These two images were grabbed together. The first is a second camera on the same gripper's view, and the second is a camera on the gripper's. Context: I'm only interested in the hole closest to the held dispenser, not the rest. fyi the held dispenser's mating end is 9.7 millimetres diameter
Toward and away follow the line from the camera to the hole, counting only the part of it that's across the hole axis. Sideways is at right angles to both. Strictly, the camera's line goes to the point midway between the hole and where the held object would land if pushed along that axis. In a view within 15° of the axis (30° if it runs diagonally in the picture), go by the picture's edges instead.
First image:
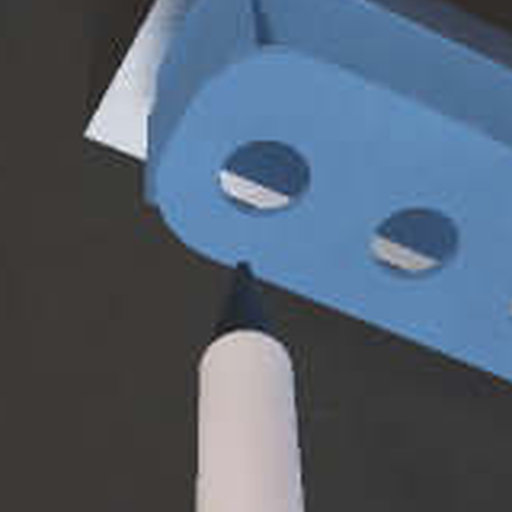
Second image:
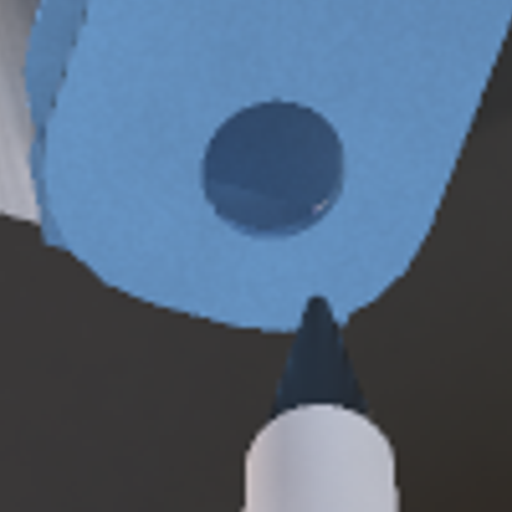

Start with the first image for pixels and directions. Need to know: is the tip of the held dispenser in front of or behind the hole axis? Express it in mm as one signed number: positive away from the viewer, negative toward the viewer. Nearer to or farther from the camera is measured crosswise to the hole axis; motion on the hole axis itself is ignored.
-1

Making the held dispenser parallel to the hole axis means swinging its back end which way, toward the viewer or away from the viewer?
away

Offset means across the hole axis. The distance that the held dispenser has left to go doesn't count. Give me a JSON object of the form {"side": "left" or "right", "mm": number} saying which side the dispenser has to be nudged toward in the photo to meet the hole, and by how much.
{"side": "right", "mm": 4}

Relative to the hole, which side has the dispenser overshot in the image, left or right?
Left

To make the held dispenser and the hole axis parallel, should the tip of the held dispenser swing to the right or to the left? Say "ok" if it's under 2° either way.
ok

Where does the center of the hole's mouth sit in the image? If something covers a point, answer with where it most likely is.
[265, 179]

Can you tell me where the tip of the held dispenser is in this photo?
[242, 267]

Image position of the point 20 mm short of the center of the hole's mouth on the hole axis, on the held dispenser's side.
[272, 255]

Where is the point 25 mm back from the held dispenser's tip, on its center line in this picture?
[245, 355]

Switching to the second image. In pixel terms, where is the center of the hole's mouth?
[274, 170]

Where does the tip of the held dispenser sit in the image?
[317, 305]

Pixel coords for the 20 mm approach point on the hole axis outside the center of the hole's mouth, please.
[309, 246]

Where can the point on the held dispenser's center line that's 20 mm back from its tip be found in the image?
[319, 414]

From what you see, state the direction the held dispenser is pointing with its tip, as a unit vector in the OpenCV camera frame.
[-0.03, -0.50, 0.87]

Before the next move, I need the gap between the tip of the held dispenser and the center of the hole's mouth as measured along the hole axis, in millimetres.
23

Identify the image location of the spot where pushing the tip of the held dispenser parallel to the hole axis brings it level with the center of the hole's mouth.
[276, 213]

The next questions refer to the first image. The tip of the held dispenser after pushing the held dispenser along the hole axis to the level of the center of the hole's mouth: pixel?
[236, 178]
